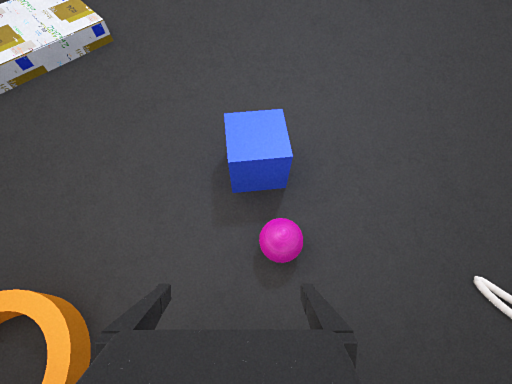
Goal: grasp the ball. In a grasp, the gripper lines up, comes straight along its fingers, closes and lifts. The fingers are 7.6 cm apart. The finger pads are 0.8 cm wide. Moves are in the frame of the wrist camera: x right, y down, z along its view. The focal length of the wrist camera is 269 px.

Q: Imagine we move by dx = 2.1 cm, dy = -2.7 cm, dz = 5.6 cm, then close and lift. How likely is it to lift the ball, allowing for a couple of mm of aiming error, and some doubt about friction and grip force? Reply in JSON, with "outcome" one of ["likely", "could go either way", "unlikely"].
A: {"outcome": "likely"}
